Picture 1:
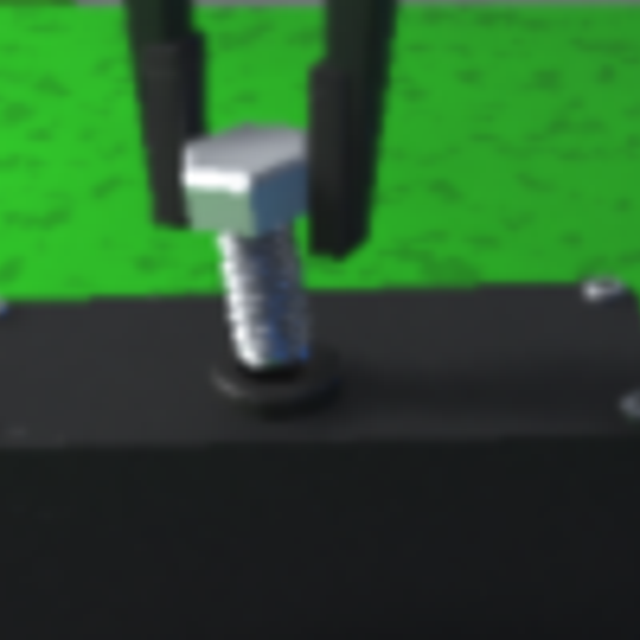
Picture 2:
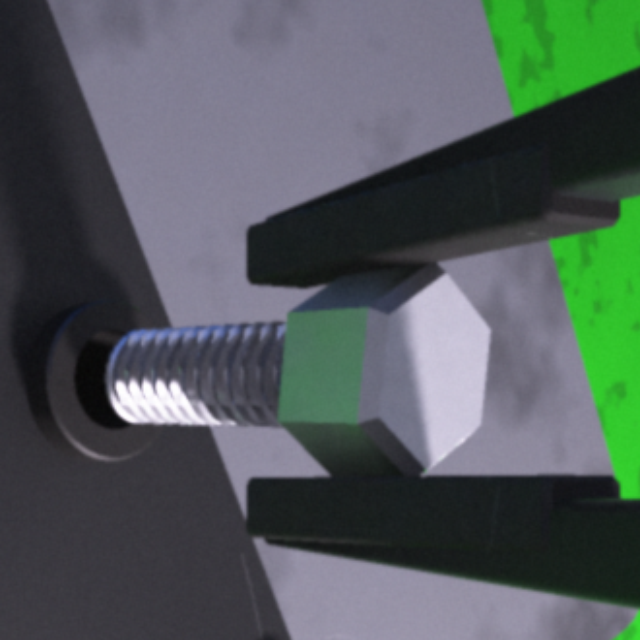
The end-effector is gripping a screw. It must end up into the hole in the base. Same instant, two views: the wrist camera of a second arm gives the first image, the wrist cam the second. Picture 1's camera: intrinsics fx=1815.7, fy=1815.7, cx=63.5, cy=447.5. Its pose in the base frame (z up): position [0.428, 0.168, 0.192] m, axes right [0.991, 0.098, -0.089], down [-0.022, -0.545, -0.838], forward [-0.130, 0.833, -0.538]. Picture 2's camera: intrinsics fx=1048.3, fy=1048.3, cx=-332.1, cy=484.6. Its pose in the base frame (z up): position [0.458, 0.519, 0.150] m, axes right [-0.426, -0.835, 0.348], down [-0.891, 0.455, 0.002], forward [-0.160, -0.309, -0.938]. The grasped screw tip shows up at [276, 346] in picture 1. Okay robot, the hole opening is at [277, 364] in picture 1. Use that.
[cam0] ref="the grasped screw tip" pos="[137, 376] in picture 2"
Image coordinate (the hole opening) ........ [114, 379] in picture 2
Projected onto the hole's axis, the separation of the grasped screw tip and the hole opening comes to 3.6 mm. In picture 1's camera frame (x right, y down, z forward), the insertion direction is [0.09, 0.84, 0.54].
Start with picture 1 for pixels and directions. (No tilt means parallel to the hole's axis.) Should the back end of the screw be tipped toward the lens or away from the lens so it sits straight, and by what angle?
Away from the lens, 2°
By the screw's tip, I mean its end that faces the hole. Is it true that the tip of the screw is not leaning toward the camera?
Yes
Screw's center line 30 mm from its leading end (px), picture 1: [249, 178]
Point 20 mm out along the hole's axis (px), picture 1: [273, 253]
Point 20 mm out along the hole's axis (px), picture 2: [248, 363]
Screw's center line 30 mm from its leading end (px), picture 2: [384, 372]
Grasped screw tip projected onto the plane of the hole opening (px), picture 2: [116, 379]
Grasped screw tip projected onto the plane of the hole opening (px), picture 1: [276, 365]
